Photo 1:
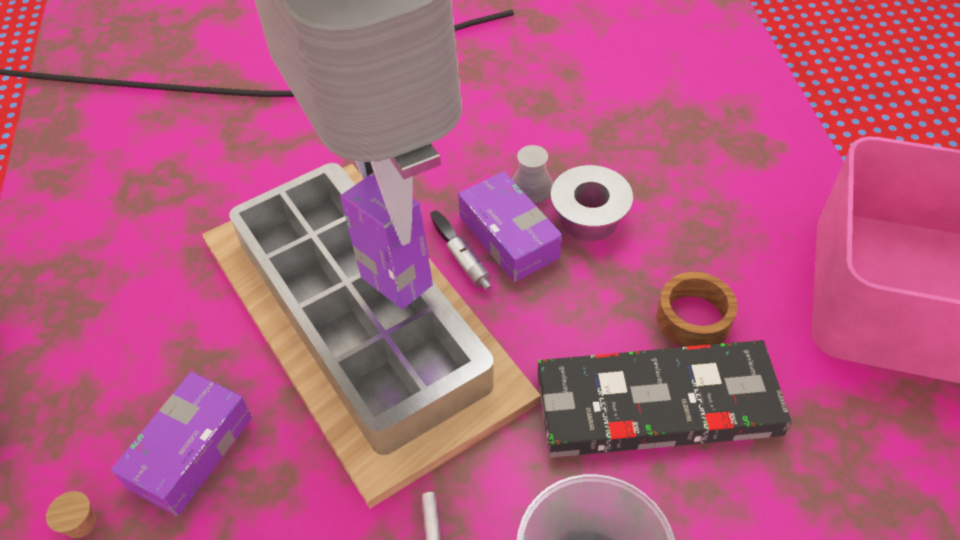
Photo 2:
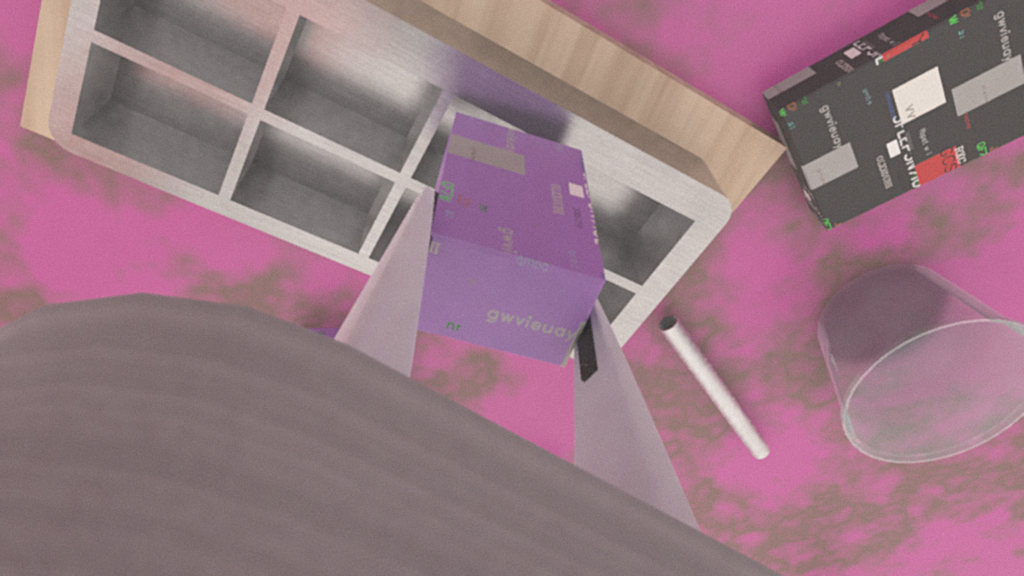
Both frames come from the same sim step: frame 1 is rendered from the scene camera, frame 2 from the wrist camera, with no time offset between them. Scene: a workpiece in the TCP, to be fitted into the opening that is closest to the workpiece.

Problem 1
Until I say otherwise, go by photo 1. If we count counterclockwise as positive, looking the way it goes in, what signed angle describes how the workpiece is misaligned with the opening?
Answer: 12°
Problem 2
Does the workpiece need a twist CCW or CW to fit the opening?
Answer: It needs a 12° twist CW.
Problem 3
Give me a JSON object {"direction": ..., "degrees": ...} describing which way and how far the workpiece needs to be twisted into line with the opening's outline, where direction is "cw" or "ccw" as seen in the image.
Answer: {"direction": "cw", "degrees": 12}
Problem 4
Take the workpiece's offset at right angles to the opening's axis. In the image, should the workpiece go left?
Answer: Yes
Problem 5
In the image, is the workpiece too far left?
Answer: No
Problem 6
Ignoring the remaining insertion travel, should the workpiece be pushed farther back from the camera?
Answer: No.
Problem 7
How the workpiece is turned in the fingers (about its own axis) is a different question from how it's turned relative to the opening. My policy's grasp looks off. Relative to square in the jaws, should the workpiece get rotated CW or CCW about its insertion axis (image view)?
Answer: CW
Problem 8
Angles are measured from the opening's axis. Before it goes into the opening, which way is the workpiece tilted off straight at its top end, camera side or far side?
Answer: Far side
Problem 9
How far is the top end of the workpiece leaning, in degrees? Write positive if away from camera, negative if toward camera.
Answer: +4°
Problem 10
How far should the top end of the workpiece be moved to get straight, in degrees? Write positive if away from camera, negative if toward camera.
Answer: -4°
